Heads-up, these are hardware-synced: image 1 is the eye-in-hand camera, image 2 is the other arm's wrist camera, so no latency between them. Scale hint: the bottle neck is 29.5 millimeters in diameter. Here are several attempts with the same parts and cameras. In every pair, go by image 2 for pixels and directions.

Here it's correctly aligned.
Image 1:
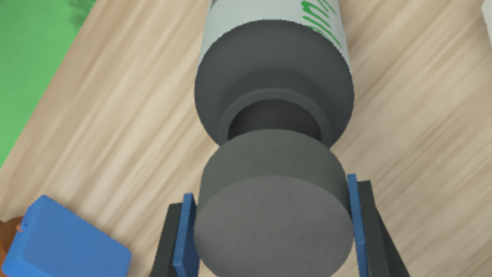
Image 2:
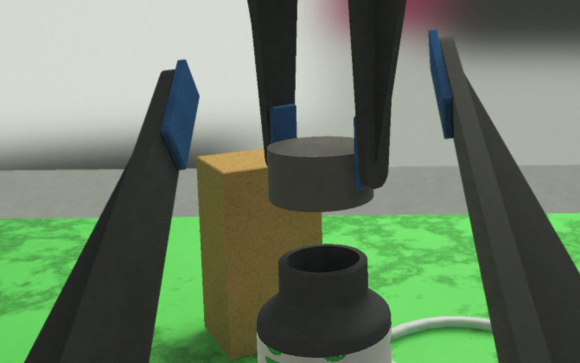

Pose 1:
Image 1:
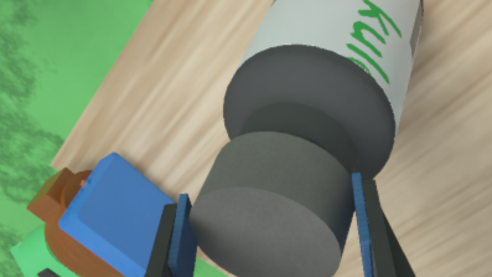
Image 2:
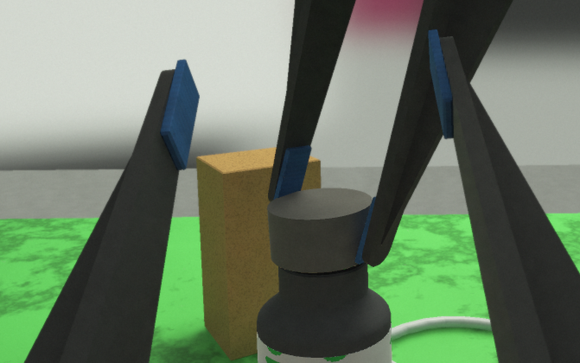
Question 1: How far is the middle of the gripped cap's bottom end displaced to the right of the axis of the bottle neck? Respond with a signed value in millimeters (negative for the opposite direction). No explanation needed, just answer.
0.1
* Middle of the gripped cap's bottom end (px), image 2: (323, 252)
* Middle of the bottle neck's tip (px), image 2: (323, 258)
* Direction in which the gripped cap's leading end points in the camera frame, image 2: [0.05, 0.99, 0.15]

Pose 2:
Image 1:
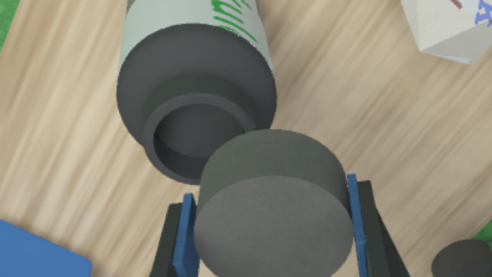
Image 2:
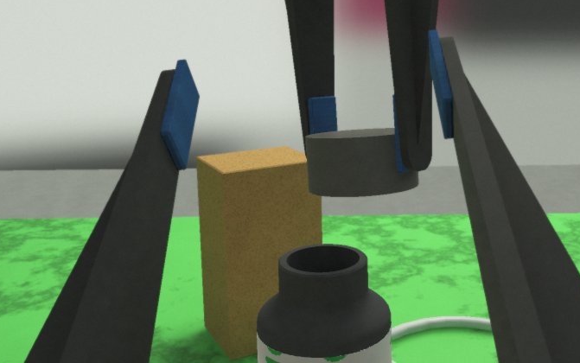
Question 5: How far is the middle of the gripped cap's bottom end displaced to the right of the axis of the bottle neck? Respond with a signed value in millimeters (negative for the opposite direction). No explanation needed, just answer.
13.5
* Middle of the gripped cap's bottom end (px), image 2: (363, 187)
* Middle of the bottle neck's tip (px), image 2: (323, 258)
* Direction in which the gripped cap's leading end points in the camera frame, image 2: [0.06, 1.00, 0.03]

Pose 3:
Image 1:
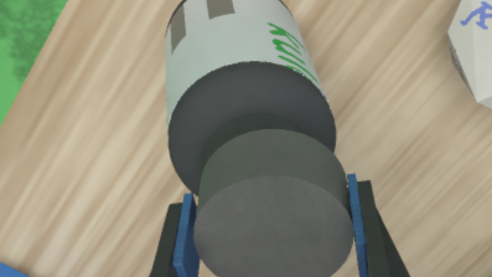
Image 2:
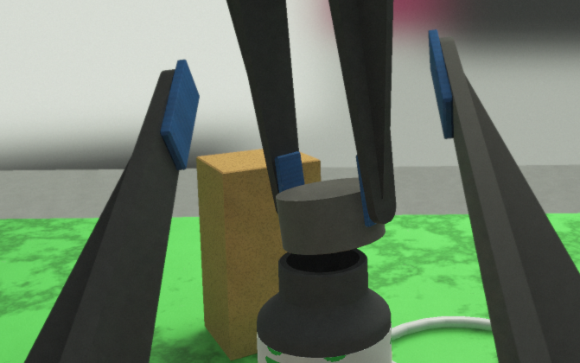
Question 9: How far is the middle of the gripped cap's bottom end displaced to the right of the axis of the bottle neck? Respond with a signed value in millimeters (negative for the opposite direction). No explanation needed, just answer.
3.9
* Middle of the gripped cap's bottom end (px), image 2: (334, 239)
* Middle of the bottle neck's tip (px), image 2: (323, 258)
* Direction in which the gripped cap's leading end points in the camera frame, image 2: [0.13, 0.99, 0.06]
